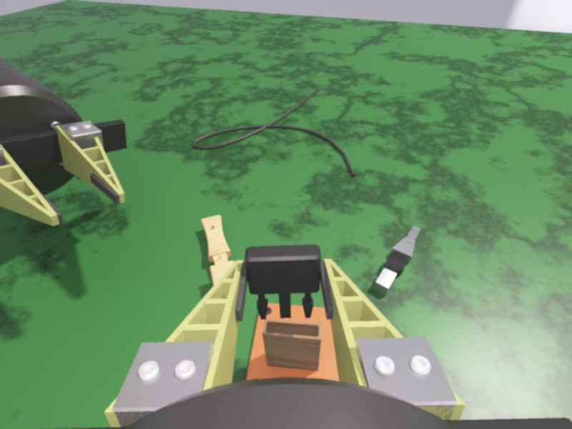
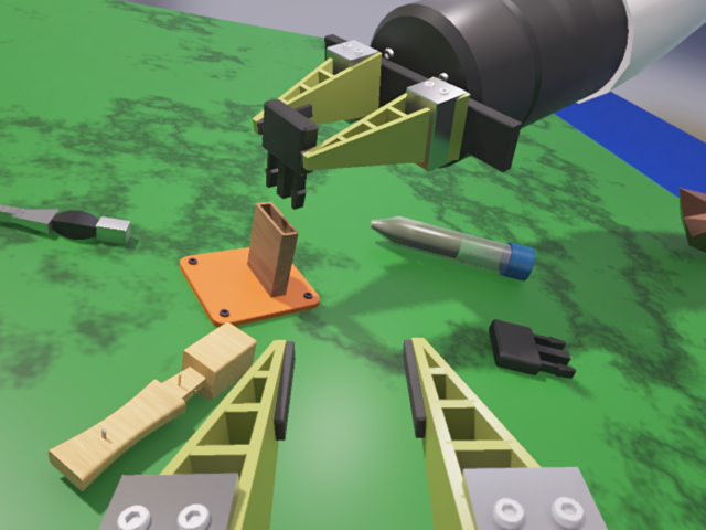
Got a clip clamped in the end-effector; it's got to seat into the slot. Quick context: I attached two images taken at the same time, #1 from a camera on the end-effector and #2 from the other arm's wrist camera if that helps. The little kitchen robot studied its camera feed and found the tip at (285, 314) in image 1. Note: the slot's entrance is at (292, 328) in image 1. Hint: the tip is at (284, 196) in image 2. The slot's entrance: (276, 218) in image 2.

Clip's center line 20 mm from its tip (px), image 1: (284, 282)
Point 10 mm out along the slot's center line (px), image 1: (291, 317)
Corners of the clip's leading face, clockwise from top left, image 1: (261, 310), (309, 308), (310, 318), (260, 319)
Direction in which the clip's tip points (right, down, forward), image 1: [0.03, 0.81, 0.59]
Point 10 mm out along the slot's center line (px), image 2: (280, 197)
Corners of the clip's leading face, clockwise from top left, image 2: (265, 185), (275, 183), (303, 207), (294, 210)
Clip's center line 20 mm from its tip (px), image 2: (287, 153)
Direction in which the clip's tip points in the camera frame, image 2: [-0.14, 0.78, 0.61]
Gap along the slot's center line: 12 mm
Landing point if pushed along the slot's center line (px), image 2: (279, 221)
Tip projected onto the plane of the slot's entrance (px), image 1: (286, 328)
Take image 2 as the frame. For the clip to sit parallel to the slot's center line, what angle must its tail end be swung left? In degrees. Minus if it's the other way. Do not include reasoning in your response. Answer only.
-5.0
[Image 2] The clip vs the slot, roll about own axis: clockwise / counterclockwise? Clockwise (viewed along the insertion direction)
Counterclockwise
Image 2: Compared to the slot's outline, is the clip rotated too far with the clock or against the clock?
against
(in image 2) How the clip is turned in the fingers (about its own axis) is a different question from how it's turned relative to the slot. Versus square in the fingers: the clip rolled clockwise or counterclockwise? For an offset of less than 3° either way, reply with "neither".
neither
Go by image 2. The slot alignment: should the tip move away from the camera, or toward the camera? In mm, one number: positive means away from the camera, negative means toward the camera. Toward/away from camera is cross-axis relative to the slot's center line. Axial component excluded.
2
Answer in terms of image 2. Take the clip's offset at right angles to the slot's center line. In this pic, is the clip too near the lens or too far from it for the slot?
Too near
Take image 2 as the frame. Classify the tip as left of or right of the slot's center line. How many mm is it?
1 mm right
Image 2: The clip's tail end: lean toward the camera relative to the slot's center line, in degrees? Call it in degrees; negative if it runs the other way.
3.9
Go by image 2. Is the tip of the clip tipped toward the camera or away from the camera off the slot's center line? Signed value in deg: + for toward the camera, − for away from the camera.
-3.9
